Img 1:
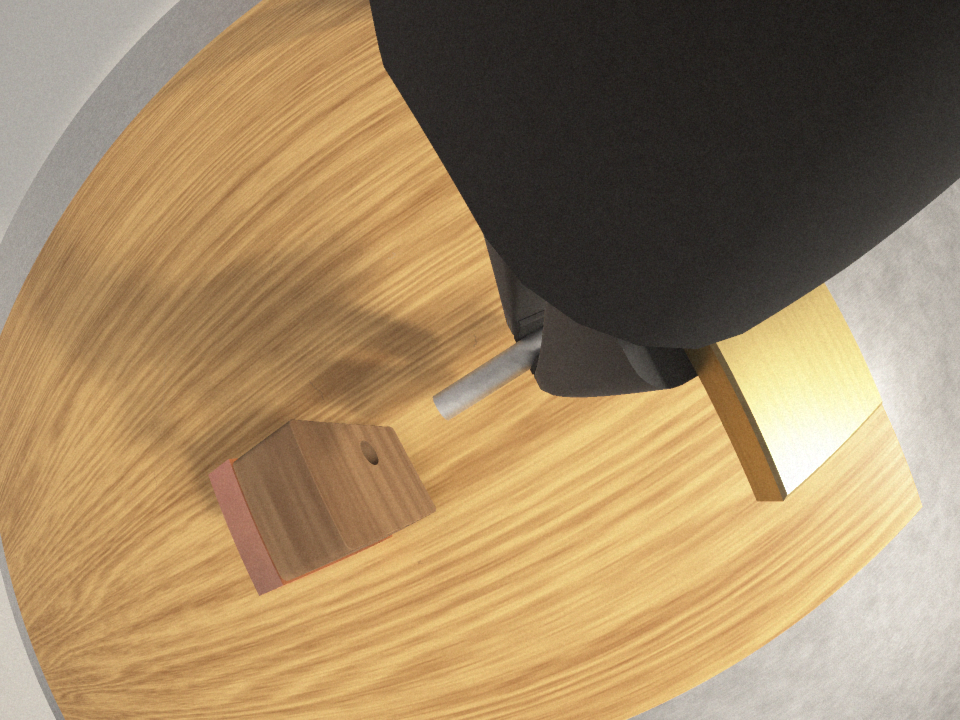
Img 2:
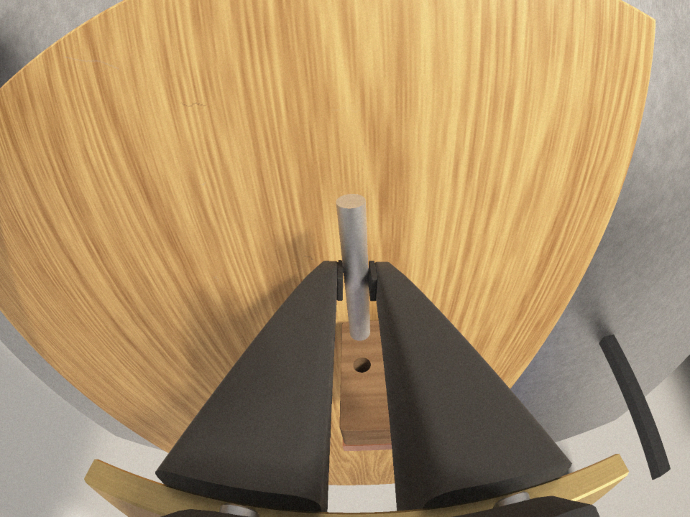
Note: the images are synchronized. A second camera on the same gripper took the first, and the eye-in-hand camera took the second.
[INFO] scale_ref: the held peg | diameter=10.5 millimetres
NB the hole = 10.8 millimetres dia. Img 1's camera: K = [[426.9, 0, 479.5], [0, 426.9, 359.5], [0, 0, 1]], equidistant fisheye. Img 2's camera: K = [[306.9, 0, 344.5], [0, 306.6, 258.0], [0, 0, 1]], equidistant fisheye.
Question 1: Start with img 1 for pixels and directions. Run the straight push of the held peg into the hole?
Yes. It's lined up and straight, so slide it straight in.

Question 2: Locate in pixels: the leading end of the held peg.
(441, 408)

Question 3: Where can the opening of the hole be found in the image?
(369, 452)

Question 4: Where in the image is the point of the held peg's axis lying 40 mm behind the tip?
(534, 348)

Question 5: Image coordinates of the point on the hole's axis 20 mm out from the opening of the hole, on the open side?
(410, 427)

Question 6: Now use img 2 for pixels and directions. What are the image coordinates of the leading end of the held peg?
(359, 332)

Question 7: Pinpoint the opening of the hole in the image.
(361, 364)

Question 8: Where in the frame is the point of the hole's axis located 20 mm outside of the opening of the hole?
(360, 347)

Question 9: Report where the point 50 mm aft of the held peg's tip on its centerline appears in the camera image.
(354, 259)

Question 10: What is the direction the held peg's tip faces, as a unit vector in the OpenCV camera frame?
[0.07, 0.76, 0.64]

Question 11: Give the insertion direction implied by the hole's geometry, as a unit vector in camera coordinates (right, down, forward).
[0.07, 0.77, 0.64]

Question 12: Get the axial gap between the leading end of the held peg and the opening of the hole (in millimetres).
34.0 mm

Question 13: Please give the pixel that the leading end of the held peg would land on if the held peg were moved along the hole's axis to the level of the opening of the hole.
(361, 365)

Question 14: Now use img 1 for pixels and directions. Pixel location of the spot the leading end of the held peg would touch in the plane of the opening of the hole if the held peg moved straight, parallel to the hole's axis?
(369, 452)
